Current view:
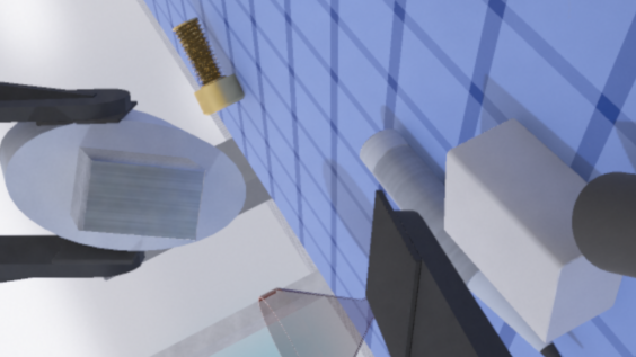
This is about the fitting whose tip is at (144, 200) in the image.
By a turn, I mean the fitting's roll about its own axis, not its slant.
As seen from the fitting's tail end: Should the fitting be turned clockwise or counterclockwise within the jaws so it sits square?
Clockwise
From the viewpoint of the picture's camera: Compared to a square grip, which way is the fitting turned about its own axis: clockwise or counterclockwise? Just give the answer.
Clockwise
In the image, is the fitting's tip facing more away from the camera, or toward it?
Toward
